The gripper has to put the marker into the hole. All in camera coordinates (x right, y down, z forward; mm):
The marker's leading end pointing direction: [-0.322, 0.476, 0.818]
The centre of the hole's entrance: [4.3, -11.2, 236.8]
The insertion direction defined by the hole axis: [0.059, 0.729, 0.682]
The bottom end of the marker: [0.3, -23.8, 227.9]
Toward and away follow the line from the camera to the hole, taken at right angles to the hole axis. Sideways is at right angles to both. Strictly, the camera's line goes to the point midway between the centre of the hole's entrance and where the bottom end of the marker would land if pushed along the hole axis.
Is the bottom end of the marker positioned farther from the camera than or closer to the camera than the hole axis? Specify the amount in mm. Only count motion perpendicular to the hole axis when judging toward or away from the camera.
farther, 2.3 mm

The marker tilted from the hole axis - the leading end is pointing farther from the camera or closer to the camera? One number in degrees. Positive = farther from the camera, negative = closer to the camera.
18

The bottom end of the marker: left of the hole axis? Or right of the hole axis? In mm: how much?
left, 3.0 mm

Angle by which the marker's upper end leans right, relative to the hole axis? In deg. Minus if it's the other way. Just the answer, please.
21
